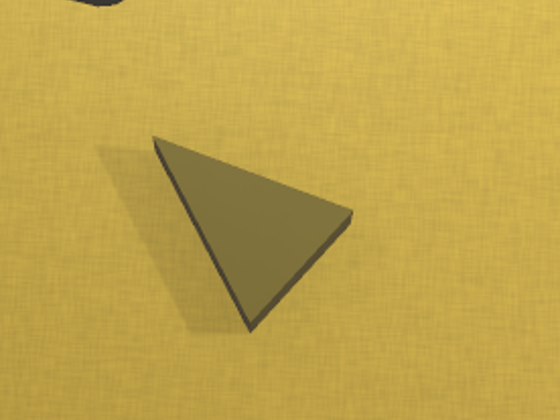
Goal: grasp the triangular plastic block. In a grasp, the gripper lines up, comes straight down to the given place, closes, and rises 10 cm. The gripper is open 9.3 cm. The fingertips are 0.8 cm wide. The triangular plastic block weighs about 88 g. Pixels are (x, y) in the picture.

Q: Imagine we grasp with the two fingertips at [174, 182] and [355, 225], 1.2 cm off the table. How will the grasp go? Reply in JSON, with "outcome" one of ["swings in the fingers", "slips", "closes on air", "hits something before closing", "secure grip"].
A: {"outcome": "hits something before closing"}
